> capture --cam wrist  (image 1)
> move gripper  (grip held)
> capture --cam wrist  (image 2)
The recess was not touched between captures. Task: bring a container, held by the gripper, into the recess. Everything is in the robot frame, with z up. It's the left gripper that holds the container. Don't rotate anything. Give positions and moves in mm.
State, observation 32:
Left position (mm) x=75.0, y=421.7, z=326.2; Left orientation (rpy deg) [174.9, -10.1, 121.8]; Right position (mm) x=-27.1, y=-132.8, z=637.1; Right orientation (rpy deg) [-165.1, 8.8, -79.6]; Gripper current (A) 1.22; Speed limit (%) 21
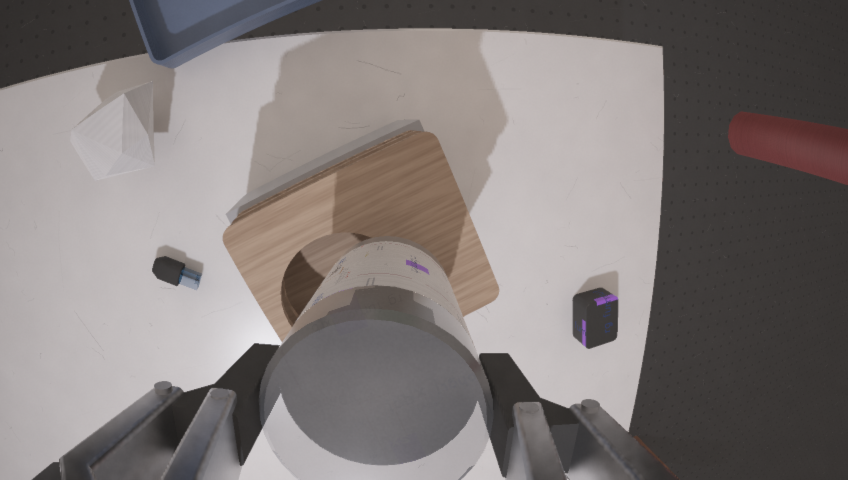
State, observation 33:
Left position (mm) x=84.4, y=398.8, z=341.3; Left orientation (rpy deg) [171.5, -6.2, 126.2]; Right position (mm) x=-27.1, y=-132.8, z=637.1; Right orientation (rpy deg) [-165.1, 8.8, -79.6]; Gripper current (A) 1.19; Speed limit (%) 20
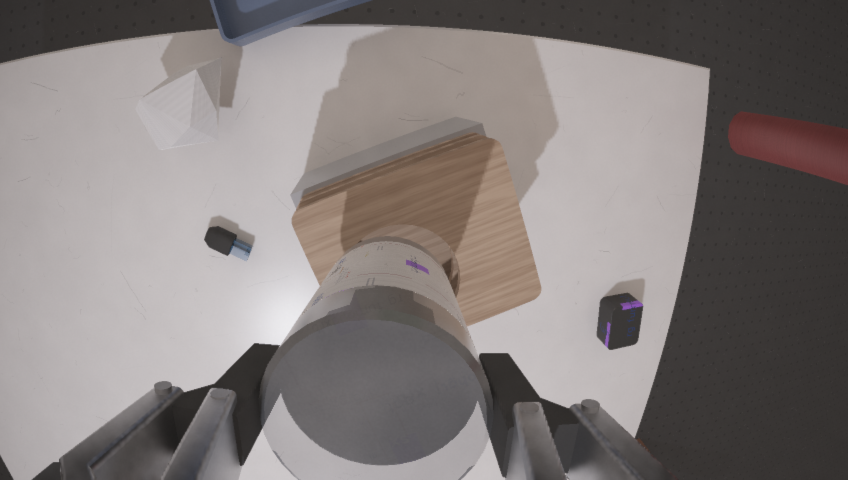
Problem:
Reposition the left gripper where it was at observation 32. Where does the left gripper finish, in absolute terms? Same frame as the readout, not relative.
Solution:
x=75.0, y=421.7, z=326.2

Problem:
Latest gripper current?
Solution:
1.19 A

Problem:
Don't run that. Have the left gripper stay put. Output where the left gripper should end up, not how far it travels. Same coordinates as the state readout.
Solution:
x=84.4, y=398.8, z=341.3
